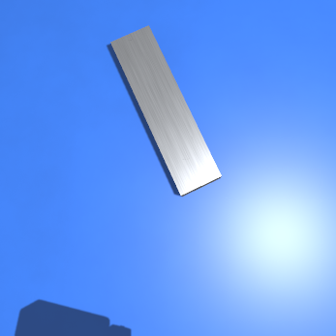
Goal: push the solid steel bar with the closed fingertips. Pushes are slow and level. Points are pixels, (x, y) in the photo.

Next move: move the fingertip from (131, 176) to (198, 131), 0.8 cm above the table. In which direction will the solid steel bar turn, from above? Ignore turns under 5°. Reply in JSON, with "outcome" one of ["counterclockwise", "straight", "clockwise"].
{"outcome": "counterclockwise"}
